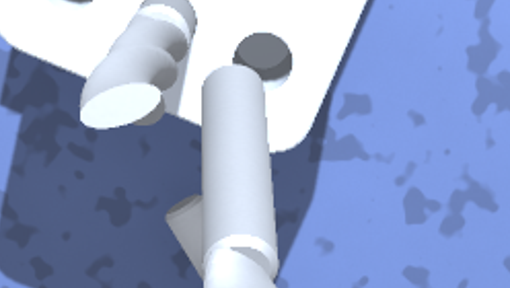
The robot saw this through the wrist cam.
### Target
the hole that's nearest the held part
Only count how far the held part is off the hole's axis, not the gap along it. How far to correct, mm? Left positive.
-5.2 mm
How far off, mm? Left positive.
5.2 mm
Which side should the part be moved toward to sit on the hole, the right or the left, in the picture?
right
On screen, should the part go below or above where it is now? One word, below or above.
above
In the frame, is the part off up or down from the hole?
down
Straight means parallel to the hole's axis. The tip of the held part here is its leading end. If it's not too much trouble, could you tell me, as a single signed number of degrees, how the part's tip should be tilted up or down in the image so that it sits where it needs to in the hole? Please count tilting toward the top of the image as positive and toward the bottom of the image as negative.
-20°
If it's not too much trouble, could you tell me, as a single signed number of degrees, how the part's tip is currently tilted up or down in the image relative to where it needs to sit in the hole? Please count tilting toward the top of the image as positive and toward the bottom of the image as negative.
+20°
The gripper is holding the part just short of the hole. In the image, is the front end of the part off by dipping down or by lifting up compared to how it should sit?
up
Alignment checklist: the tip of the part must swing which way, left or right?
right
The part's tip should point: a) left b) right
b
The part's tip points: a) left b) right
a
